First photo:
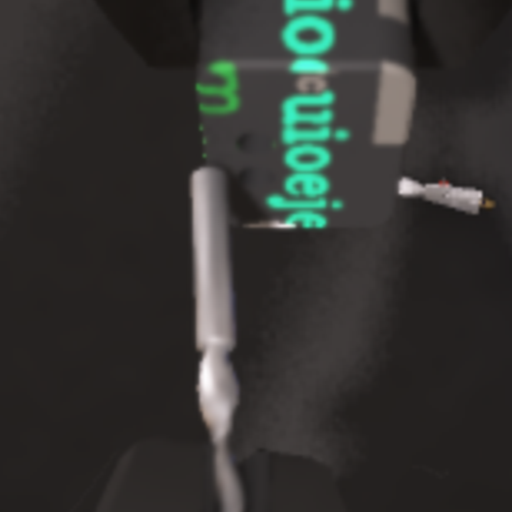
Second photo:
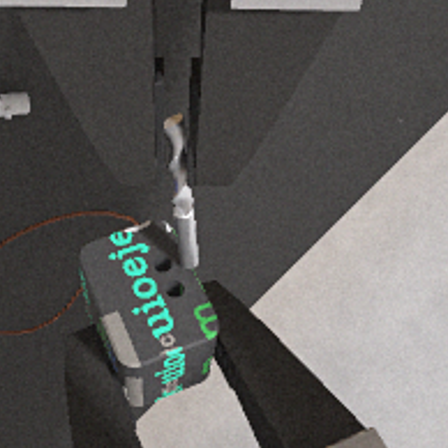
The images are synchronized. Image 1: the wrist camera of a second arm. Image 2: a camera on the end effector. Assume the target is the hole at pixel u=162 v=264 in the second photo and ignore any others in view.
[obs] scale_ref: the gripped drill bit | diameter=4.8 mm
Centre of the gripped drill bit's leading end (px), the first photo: (209,174)
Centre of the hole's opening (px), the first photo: (256,177)
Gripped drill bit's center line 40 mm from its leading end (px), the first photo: (222,472)
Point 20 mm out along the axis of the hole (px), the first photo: (252,308)
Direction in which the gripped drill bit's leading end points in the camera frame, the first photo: [-0.09, -0.84, 0.53]
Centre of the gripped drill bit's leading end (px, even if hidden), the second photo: (189,261)
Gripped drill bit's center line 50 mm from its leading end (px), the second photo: (174,139)
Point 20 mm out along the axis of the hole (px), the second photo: (163,222)
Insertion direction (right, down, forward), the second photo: [-0.01, 0.51, 0.86]
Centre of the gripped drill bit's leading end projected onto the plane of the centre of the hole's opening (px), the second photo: (188,264)
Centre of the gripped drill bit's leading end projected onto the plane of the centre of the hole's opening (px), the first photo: (209,165)
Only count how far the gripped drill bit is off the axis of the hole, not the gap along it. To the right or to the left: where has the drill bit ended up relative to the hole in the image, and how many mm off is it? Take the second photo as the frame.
To the right, 7 mm
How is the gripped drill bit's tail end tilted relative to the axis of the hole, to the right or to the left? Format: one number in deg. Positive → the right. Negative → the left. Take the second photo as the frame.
-6
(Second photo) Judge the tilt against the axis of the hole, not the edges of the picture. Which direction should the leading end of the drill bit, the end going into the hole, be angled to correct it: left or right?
left
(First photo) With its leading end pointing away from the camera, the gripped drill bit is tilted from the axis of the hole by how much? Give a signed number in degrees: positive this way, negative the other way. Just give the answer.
-2
